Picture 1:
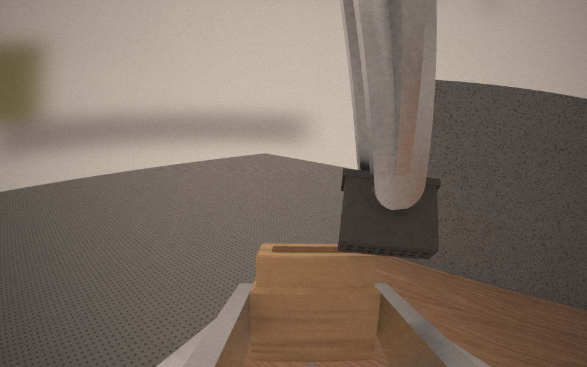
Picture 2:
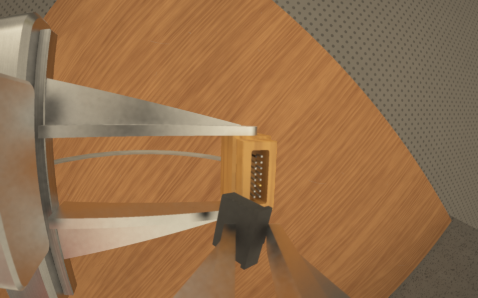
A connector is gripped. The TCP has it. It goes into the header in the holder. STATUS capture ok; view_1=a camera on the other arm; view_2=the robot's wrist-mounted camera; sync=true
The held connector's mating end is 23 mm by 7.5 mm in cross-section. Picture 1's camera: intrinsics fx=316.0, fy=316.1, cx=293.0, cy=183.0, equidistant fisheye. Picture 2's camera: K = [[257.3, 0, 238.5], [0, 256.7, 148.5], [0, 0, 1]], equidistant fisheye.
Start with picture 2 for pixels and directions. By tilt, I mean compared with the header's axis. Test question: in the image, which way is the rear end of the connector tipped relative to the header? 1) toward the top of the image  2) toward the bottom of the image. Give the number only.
2

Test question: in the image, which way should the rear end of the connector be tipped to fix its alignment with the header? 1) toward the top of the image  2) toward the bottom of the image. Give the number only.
1

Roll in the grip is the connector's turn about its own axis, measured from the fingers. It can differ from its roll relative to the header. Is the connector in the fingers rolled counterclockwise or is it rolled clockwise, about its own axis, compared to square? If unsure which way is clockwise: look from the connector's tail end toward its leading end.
Clockwise

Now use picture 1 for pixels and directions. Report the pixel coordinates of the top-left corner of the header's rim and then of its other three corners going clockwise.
(273, 245), (354, 246), (359, 252), (271, 252)

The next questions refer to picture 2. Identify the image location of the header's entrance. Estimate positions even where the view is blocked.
(259, 177)

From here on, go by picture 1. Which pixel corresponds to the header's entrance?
(315, 249)

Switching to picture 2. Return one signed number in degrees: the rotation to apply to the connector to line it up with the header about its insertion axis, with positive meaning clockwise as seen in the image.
-7

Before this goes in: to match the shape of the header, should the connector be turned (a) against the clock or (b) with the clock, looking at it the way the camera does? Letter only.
a

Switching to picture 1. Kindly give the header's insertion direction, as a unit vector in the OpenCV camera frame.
[-0.01, 1.00, 0.02]

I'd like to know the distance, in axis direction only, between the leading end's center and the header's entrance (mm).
3.1 mm

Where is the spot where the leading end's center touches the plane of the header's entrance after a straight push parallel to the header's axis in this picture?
(386, 264)

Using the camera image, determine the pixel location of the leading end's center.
(387, 251)

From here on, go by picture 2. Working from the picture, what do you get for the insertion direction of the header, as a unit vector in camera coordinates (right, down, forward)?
[-0.31, -0.13, 0.94]

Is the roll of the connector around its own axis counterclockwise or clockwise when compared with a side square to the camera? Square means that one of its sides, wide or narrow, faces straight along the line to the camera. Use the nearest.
Counterclockwise

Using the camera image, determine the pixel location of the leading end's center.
(223, 218)

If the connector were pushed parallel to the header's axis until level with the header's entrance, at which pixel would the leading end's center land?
(221, 216)

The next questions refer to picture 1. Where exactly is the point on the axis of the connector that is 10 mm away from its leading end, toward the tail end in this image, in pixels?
(389, 212)

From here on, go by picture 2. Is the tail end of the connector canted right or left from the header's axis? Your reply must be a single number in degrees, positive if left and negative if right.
-29

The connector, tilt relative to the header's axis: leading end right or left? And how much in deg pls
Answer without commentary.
Left, 29°

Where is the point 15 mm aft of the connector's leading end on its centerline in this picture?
(251, 235)

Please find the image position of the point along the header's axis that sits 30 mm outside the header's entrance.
(295, 200)

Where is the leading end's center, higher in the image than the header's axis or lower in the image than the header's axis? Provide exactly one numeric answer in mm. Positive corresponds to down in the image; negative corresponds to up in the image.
15.0

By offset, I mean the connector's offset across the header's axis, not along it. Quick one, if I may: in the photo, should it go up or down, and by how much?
Up, 15.0 mm

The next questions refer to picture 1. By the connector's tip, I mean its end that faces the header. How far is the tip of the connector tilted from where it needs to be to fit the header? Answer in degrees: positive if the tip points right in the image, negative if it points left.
-4°
